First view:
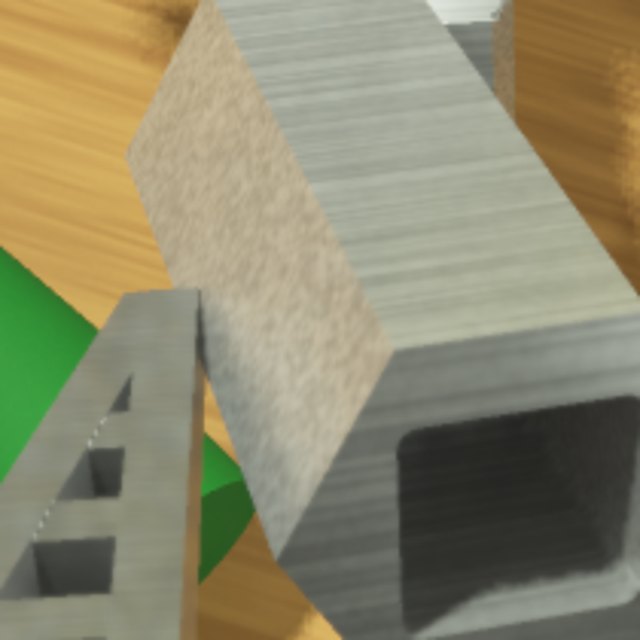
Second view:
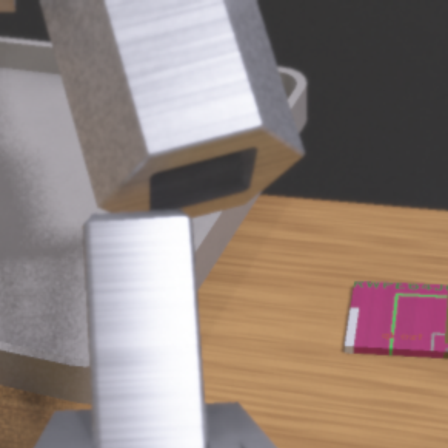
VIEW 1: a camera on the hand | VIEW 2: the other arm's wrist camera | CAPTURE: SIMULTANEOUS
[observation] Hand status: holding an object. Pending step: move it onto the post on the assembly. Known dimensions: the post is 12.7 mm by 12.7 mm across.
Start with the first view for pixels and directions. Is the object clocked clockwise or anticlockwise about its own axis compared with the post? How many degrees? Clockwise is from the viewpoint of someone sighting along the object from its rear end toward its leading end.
Clockwise, 1 deg
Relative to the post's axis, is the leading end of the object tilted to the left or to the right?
Left
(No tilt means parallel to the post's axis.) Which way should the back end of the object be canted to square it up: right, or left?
It should be canted left.
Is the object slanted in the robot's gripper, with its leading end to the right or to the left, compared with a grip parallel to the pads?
Left
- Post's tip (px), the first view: [426, 87]
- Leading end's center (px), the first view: [311, 128]
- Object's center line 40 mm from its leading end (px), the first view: [471, 425]
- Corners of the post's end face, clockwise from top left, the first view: [347, 22], [499, 12], [503, 150], [356, 160]
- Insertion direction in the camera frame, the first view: [-0.04, -0.52, 0.85]
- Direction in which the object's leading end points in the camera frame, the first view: [-0.24, -0.50, 0.83]
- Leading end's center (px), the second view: [201, 182]
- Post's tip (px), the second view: [136, 227]
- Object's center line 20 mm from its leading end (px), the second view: [158, 36]
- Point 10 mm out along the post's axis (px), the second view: [131, 149]
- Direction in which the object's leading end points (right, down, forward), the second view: [0.26, 0.95, -0.19]
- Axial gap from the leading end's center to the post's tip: 5.3 mm
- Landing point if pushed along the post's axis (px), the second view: [204, 223]
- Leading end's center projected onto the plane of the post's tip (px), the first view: [310, 96]
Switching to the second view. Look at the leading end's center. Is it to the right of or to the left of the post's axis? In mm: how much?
Right, 8.2 mm
